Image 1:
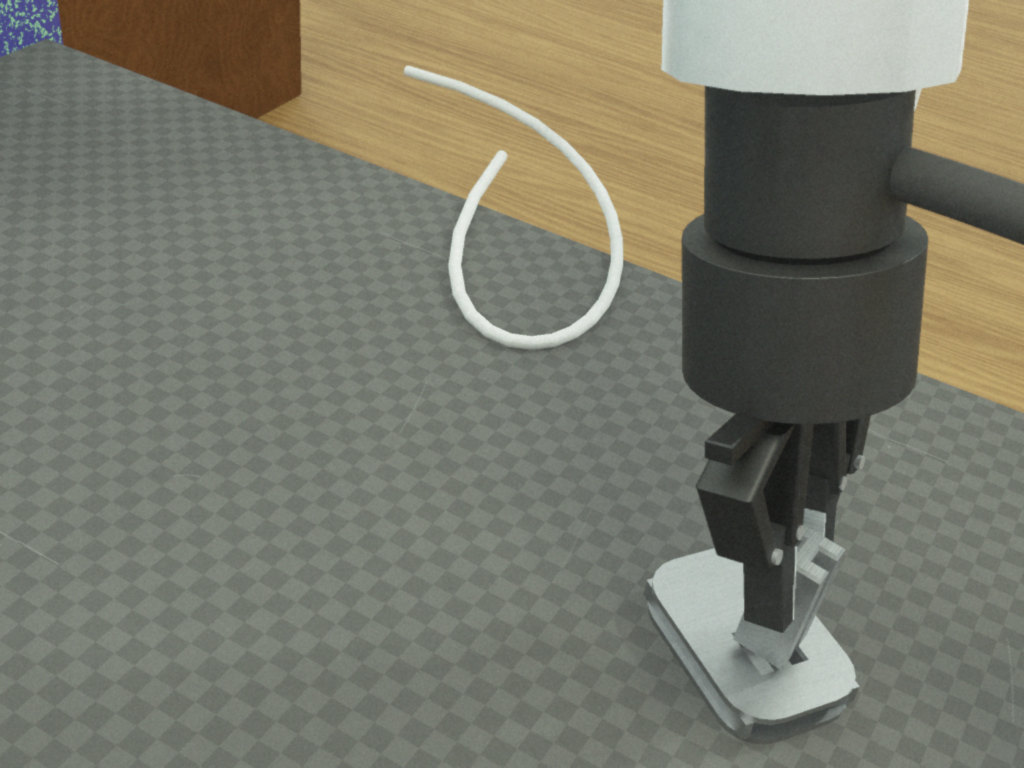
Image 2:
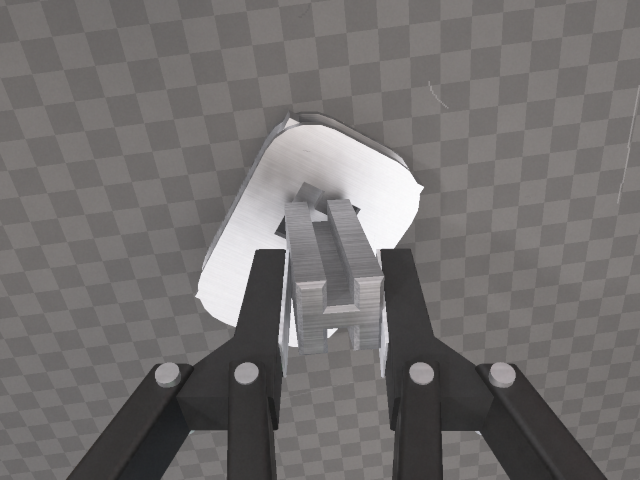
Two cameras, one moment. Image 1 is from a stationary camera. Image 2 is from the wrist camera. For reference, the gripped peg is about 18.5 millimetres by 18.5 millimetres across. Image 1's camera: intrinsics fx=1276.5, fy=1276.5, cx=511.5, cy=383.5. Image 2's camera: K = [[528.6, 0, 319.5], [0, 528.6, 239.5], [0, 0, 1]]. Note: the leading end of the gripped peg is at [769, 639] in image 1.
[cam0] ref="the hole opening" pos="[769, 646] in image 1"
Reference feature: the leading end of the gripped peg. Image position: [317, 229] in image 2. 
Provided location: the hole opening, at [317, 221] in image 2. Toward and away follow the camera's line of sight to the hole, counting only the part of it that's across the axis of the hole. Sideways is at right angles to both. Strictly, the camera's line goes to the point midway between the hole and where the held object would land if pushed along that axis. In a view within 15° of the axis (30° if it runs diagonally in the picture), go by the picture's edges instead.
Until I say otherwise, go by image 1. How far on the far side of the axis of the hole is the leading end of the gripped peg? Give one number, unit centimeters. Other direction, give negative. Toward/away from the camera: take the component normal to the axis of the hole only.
0.04
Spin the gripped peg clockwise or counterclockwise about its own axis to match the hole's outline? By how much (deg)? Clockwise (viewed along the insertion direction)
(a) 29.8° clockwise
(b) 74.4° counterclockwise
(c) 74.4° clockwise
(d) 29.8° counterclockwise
a
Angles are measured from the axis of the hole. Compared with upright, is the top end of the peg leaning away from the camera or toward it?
toward
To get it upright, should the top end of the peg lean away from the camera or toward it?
away
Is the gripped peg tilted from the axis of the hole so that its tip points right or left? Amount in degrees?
left, 3.3°
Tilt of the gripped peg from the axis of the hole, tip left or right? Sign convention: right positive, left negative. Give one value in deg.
-3.3
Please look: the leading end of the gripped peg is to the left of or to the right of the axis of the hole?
left
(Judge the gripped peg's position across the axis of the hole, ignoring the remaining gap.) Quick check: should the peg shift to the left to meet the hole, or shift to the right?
It should shift to the right.
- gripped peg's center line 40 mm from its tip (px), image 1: [801, 563]
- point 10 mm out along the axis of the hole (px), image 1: [776, 626]
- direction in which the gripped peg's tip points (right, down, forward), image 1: [-0.12, 0.73, 0.67]
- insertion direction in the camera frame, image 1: [-0.09, 0.78, 0.62]
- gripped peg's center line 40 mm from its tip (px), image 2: [336, 301]
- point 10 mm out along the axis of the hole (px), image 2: [319, 237]
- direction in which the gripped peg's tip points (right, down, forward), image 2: [-0.11, -0.42, 0.90]
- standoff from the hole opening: 0.27 cm
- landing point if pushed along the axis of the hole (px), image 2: [316, 224]
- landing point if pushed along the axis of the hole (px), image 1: [767, 644]
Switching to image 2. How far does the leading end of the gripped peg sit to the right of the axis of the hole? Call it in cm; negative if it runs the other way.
-0.03
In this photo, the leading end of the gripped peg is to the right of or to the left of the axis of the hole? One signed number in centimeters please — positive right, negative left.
-0.03
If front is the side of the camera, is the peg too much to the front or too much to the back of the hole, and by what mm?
Too much to the back, 1.1 mm.
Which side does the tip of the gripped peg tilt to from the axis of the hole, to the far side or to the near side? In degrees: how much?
far side, 3.7°
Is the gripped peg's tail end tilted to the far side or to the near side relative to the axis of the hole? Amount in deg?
near side, 3.7°
